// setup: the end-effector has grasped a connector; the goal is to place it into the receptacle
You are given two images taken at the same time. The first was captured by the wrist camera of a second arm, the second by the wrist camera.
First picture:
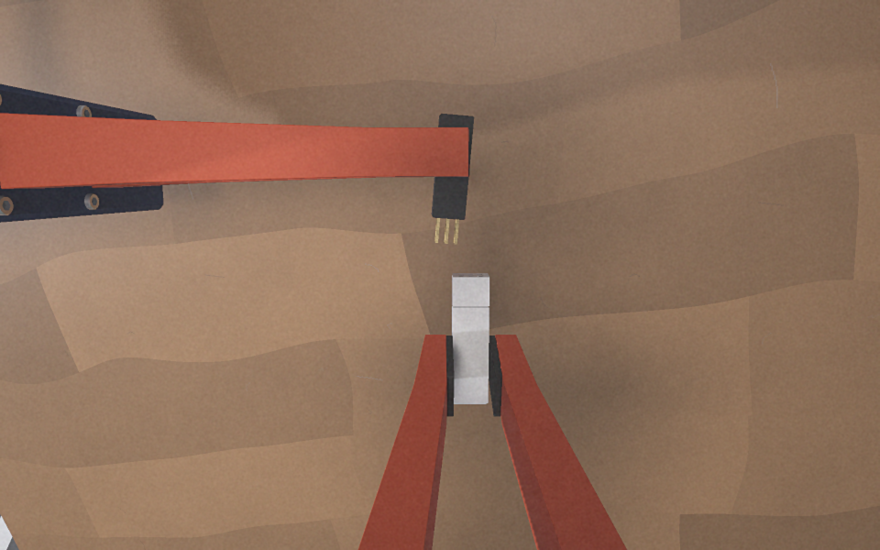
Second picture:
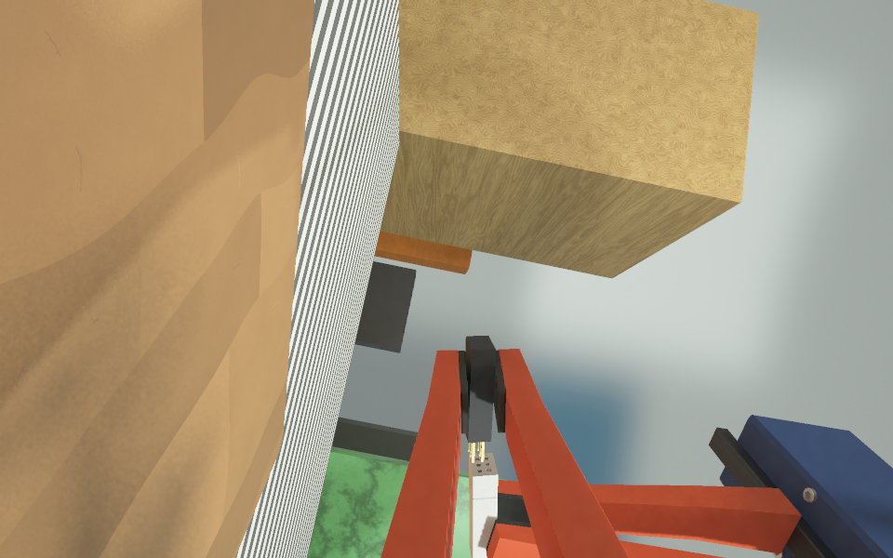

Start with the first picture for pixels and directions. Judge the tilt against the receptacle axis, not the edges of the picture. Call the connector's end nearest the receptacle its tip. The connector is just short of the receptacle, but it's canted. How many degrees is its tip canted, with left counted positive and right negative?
+5°

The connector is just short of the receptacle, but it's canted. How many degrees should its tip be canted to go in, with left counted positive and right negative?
-5°

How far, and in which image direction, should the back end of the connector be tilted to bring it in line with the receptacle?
5° to the left

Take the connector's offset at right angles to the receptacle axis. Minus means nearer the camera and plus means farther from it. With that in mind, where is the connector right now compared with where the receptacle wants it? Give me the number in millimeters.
+2.8 mm

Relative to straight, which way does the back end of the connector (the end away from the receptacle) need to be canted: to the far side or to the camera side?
Far side

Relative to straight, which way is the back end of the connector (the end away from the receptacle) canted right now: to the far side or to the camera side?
Camera side

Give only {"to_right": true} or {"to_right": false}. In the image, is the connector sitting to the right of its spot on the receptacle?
{"to_right": false}
